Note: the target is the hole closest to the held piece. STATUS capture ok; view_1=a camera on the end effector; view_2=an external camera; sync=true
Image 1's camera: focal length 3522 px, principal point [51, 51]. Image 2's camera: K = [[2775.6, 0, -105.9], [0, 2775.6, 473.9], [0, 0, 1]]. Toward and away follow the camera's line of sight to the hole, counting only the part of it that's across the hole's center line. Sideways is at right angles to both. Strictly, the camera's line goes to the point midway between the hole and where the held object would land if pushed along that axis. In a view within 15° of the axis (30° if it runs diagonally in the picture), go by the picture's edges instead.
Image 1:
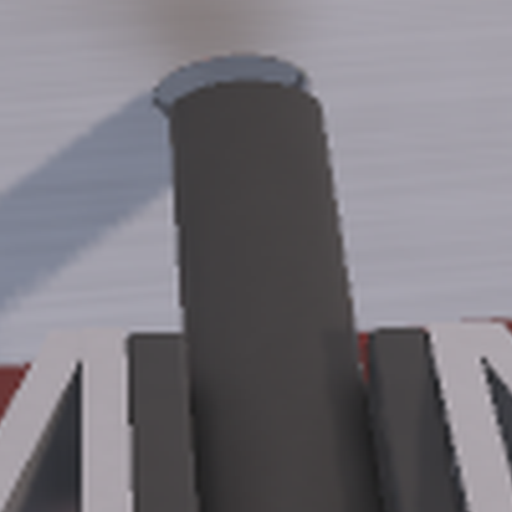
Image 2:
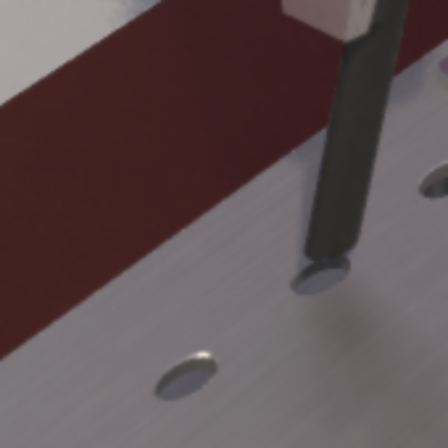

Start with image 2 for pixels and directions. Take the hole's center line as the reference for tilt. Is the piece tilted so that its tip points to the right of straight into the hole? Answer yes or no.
no

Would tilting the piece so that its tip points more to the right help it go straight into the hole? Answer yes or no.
yes

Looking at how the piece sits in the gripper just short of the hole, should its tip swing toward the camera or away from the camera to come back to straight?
Its tip should swing 7° away from the camera.

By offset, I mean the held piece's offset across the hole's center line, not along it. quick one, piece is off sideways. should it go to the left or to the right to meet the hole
to the left

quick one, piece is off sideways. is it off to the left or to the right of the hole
to the right
